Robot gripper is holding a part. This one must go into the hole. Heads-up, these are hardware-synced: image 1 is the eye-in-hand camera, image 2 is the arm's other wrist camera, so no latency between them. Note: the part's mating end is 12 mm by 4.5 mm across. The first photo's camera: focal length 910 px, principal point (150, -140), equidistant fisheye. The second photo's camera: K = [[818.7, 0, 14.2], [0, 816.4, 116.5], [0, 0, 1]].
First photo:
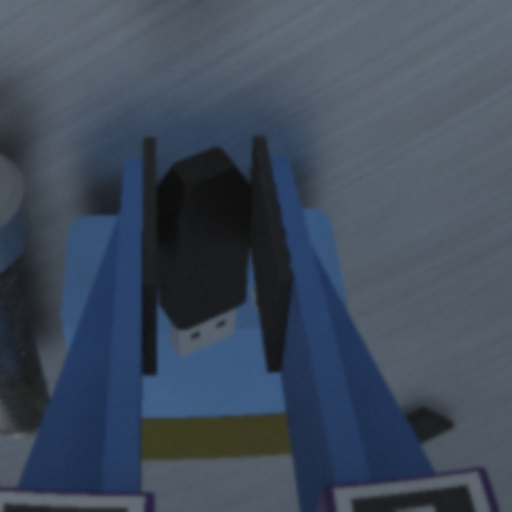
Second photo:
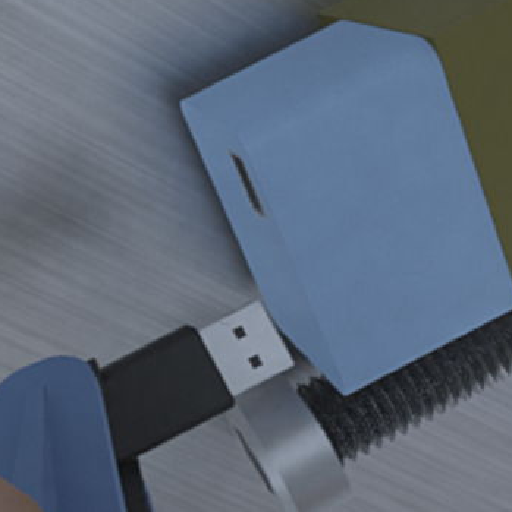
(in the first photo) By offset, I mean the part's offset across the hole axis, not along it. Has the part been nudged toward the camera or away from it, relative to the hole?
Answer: Toward it
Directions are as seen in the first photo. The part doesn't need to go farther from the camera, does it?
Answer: Yes, it does.
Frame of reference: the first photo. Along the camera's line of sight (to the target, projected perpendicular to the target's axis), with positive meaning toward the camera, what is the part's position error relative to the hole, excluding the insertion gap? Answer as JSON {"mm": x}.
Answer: {"mm": 19}
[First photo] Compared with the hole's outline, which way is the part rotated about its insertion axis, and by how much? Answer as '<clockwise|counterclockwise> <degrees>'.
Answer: counterclockwise 27
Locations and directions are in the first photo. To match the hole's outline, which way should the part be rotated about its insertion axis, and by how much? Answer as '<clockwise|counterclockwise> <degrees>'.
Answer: clockwise 27
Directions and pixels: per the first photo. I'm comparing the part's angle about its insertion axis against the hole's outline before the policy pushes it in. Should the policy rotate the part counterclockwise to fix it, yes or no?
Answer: No.
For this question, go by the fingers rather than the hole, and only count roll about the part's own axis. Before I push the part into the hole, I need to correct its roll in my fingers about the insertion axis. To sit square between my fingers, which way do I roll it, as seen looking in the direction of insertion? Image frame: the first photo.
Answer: Clockwise
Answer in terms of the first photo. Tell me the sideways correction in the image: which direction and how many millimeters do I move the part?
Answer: Right, 16 mm
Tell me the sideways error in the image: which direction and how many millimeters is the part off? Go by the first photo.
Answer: Left, 16 mm
